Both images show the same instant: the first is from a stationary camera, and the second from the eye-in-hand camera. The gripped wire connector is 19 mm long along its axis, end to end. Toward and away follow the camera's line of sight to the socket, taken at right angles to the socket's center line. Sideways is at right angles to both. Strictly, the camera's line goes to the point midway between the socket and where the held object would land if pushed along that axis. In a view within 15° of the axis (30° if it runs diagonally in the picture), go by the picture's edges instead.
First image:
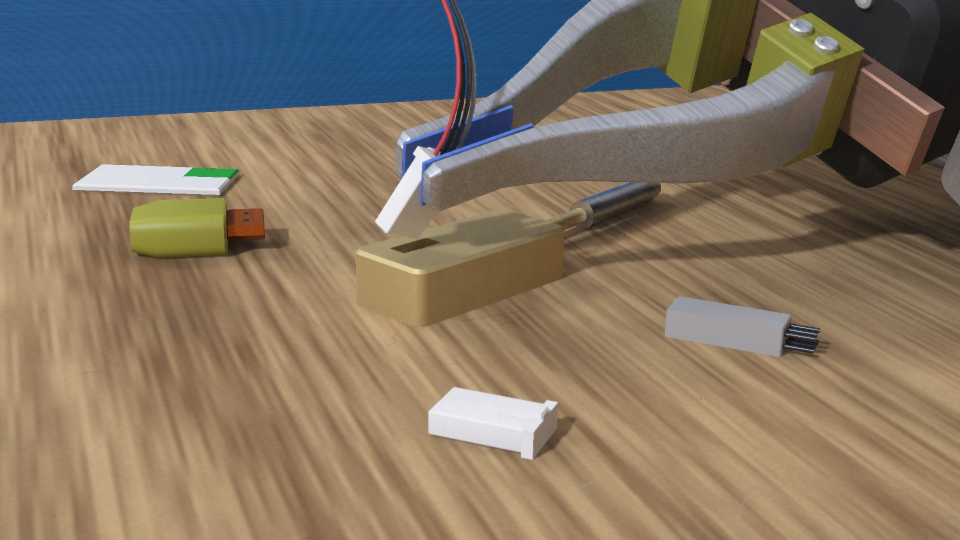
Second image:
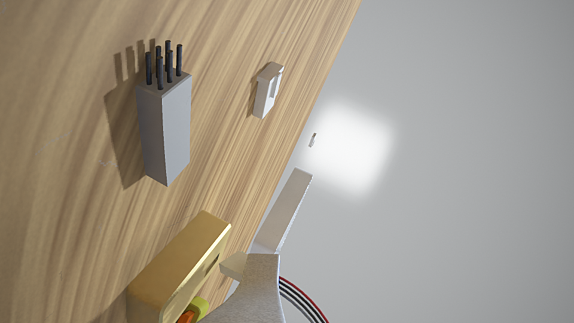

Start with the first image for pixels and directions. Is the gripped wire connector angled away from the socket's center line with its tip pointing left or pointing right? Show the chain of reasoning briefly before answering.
Tip at (396, 230)
10 mm back along its center line: (420, 192)
If it were straight, that would be at (396, 185)
The difference has a component of 24.5 px right
At about 4.76 px/mm, that's 24.5 / 4.76 = 5.1 mm
Its rear end leans asin(5.1 / 10) = 31° that way, so its tip points left
Final answer: left
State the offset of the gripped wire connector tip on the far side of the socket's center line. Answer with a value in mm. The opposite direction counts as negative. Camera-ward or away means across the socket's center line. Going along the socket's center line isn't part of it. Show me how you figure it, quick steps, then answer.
The first image: tip at (396, 230), socket at (415, 245)
The second image: tip at (229, 261), socket at (212, 264)
Let g be the gap along the axis, d the offset away from the first image's camera, and s the offset to the right in the first image
s ≈ -4.1 mm
In the first image it looks 3.1 mm out along the axis: 0.95 g + 0.31 d = 3.1
In the second image it looks -4.3 mm across the axis (down is positive): 1.0 d + 0.1 s = -4.3
Solving: g = 4.5 mm, d = -3.9 mm
Final answer: -3.9
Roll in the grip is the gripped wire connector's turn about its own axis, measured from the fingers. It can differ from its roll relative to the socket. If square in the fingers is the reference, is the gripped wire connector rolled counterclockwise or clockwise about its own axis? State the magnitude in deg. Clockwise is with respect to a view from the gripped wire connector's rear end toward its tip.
counterclockwise, 5 degrees
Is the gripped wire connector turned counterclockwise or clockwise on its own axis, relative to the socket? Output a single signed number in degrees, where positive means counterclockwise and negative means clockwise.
1
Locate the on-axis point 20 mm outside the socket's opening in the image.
(416, 155)
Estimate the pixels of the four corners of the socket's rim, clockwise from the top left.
(389, 248), (426, 237), (441, 242), (404, 253)
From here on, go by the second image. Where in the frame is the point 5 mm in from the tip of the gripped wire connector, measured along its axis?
(238, 265)
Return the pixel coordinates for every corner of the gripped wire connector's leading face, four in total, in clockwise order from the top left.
(218, 263), (238, 249), (239, 259), (219, 272)
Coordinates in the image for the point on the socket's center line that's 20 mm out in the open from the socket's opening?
(260, 289)
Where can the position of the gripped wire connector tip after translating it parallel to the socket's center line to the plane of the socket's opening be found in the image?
(218, 255)
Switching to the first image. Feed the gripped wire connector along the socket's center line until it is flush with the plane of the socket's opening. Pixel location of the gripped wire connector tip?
(396, 251)
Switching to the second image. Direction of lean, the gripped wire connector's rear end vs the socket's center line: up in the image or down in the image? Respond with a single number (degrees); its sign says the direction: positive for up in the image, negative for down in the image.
1
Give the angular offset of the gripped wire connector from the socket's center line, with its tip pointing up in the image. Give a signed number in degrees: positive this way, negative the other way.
-1
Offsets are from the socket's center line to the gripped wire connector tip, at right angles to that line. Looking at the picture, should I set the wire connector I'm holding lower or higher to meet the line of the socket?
lower
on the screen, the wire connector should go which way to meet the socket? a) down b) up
a
